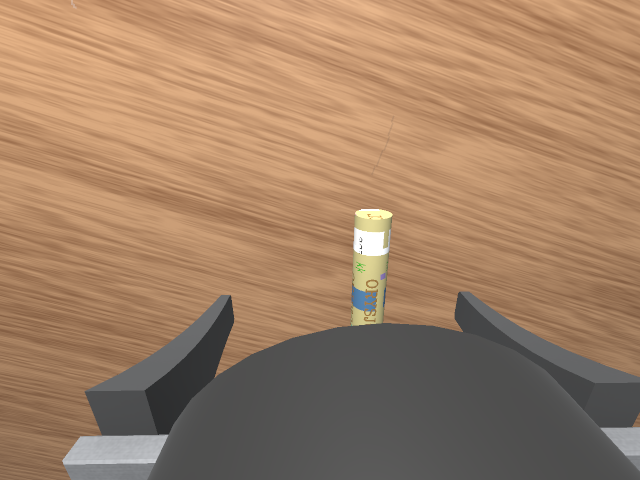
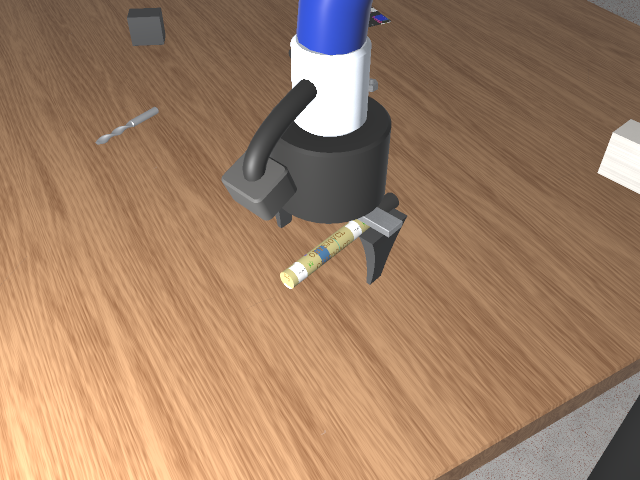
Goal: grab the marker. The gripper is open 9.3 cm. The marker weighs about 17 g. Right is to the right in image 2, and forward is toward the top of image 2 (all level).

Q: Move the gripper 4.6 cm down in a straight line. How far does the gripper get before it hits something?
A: About 2.7 cm
